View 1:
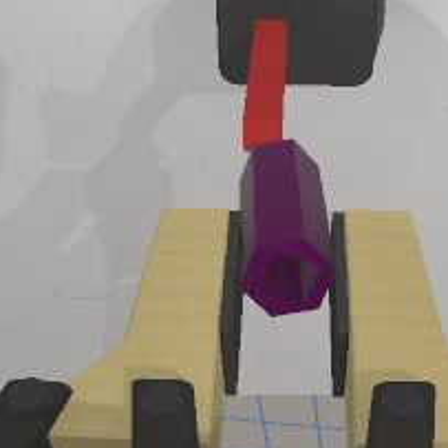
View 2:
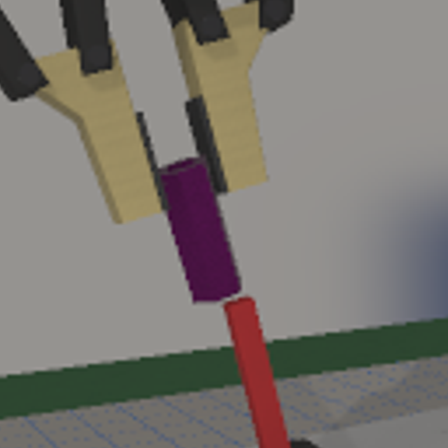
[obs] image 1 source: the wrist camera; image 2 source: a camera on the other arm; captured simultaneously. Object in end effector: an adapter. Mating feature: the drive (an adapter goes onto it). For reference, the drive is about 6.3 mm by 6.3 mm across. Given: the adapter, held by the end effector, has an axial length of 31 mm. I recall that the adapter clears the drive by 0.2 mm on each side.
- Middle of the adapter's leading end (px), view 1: (279, 172)
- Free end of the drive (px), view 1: (262, 136)
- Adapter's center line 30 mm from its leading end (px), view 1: (287, 274)
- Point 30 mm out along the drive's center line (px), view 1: (252, 252)
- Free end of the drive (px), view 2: (237, 300)
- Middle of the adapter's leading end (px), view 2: (218, 293)
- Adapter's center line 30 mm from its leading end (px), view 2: (181, 170)
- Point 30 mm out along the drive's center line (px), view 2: (205, 172)
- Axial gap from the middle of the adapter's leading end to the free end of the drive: 1.9 mm
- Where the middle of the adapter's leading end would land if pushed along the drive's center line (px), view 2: (220, 301)
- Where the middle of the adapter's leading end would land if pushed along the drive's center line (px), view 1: (279, 165)
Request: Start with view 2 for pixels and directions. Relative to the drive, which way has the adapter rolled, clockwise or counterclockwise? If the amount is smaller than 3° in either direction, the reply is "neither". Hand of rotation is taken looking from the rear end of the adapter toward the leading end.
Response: Clockwise
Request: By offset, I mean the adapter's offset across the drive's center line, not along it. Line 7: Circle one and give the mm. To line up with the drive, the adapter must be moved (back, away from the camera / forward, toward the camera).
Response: Forward, toward the camera, 5.0 mm
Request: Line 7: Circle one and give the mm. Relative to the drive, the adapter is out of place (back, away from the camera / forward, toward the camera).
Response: Back, away from the camera, 5.0 mm
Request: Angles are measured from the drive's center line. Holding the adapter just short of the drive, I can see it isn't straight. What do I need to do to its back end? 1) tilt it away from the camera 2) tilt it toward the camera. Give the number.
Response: 1
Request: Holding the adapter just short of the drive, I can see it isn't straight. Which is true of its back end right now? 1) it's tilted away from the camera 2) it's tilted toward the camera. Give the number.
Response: 2
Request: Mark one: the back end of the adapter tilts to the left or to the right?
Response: left
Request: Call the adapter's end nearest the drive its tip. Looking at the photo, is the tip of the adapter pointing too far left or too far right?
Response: It's pointing too far right.
